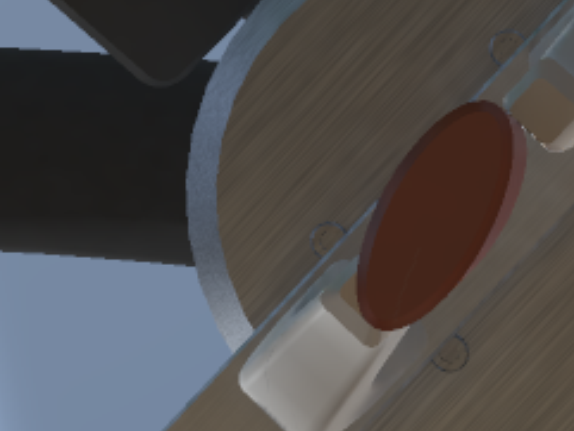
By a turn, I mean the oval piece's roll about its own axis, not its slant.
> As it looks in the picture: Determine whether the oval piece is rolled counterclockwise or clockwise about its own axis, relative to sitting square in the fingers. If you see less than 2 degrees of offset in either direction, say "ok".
Counterclockwise
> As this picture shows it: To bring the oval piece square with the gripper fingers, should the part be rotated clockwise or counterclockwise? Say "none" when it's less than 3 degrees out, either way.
Clockwise
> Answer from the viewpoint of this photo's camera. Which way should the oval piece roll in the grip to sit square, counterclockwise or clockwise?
Clockwise
